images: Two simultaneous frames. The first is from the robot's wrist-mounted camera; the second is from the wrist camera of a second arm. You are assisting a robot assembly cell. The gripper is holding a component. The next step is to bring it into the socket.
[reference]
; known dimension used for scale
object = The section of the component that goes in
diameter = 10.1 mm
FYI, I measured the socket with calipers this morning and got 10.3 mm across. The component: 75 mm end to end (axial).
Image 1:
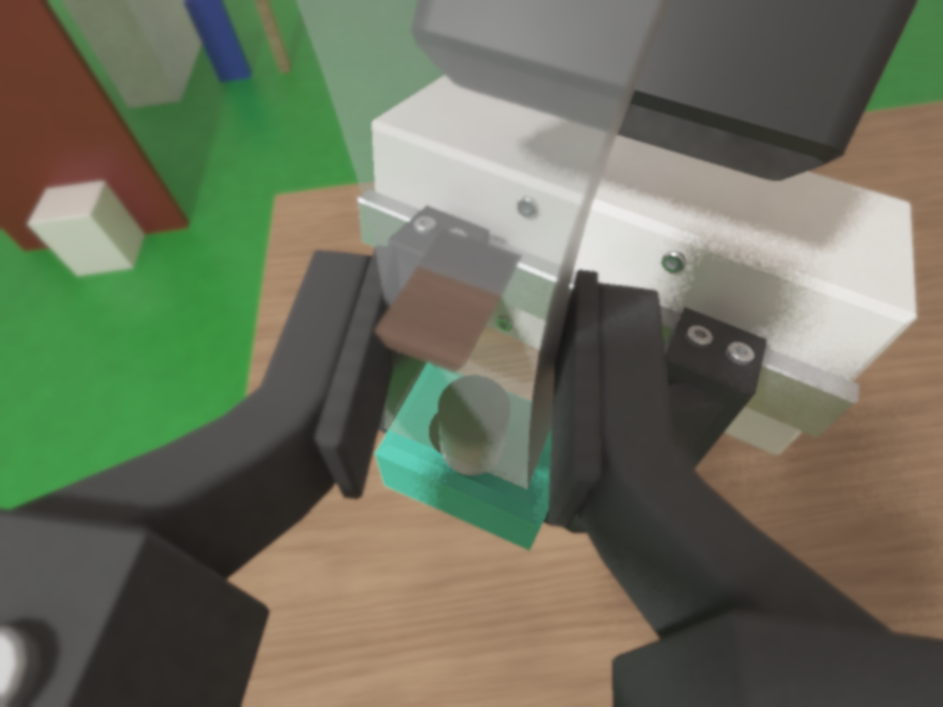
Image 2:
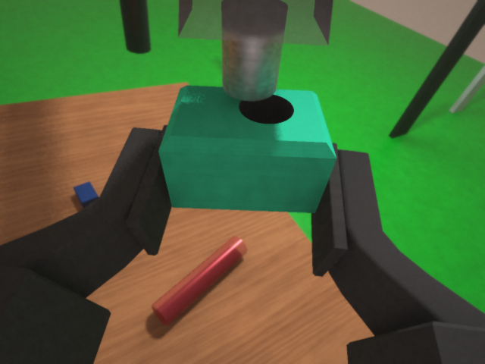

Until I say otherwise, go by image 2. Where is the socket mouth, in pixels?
(266, 107)
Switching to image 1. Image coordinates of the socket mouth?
(459, 430)
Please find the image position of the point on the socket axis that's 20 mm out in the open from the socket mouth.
(461, 366)
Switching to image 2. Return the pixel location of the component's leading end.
(249, 87)
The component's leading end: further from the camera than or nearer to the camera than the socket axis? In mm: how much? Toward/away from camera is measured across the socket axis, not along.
Further, 2.4 mm
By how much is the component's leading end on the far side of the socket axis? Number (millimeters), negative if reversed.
2.4
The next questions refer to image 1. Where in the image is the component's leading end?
(472, 445)
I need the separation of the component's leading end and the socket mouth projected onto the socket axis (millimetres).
2.4 mm
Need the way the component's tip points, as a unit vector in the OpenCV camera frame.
[-0.02, 0.54, 0.84]
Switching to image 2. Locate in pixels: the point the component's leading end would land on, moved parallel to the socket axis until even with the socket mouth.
(248, 99)
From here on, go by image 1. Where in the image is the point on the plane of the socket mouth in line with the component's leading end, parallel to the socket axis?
(471, 451)
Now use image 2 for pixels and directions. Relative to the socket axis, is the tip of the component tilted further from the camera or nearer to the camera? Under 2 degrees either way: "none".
none
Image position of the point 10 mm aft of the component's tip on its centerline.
(253, 29)
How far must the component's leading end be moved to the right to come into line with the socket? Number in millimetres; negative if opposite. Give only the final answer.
3.5
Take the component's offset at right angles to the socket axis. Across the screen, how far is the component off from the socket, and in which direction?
3.5 mm to the left
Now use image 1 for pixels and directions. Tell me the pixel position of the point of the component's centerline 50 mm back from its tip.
(484, 197)
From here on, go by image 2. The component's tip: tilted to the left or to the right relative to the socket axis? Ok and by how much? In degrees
0 degrees
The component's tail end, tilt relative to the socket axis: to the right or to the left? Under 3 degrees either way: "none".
none
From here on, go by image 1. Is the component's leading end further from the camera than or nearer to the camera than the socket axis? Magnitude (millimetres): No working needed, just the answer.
Nearer, 3.6 mm
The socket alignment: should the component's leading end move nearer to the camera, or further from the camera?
Further
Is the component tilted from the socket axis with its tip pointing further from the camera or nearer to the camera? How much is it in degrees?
Further, 1 degree
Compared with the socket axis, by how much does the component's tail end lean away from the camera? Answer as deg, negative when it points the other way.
-1
